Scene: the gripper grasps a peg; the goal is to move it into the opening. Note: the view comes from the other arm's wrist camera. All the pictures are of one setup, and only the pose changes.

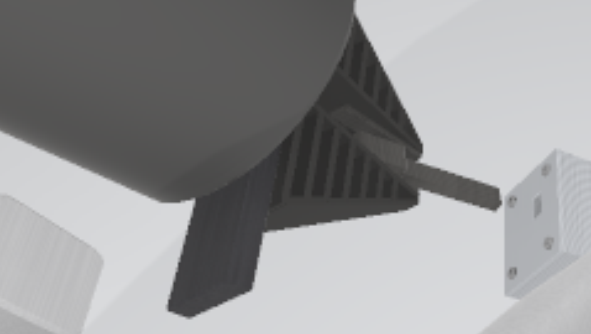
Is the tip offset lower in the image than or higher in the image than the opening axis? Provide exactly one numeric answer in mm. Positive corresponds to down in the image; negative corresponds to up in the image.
2

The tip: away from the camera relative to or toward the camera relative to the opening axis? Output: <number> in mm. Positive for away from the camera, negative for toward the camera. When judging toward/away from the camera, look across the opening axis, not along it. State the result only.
4

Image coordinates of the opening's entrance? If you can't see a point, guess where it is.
[536, 205]

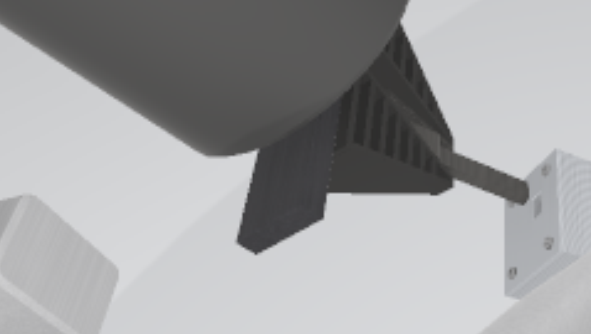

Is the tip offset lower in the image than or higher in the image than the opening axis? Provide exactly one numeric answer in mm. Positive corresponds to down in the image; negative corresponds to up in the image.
-2

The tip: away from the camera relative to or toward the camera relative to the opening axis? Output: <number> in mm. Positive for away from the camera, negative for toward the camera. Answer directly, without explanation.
4

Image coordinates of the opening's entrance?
[536, 205]

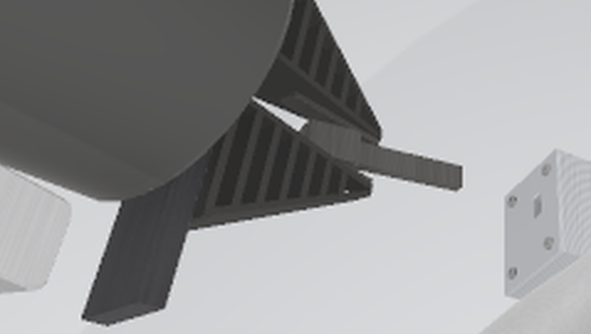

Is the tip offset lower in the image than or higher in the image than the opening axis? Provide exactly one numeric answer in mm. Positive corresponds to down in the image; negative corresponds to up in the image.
-1

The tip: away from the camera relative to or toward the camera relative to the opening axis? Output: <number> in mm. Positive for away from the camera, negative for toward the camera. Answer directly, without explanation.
7

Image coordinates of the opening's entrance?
[536, 205]

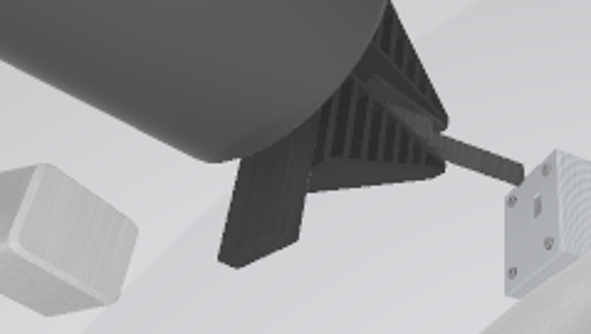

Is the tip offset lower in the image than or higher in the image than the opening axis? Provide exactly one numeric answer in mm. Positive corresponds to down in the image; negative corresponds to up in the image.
-8

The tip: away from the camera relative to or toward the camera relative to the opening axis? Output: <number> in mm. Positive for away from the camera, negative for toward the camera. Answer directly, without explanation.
7

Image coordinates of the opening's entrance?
[536, 205]

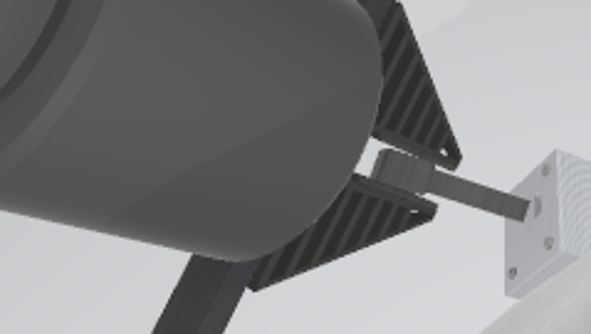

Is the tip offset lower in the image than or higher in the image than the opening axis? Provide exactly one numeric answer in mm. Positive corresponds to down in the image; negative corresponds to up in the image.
3

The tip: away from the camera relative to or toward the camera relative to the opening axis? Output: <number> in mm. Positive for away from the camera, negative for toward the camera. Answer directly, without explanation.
3

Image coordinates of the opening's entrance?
[536, 205]

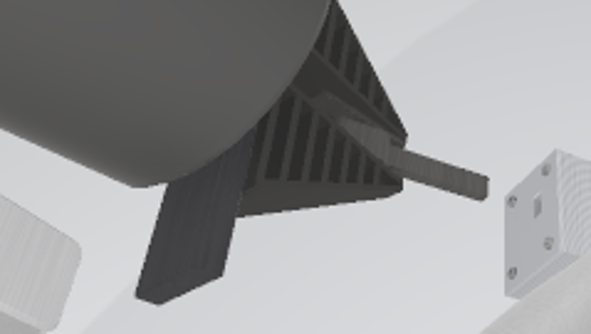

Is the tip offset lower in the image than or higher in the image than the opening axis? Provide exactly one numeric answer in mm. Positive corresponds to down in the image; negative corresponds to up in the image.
0

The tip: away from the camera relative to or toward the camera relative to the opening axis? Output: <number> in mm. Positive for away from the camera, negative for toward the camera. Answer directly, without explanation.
0

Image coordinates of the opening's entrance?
[536, 205]
